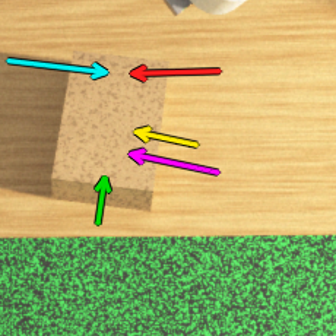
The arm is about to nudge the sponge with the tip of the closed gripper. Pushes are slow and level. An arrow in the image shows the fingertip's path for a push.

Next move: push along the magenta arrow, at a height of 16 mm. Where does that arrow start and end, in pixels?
From [217, 172] to [131, 154]

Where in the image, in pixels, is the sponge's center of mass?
[111, 129]

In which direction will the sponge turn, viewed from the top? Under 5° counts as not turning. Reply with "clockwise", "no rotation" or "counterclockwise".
clockwise
